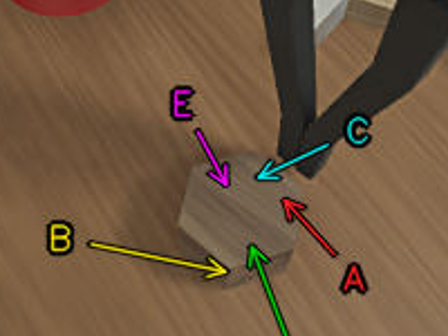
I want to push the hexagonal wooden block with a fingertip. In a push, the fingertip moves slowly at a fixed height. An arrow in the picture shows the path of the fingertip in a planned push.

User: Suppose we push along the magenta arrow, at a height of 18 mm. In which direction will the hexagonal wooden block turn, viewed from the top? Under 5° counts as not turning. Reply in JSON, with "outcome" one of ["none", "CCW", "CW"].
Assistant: {"outcome": "none"}
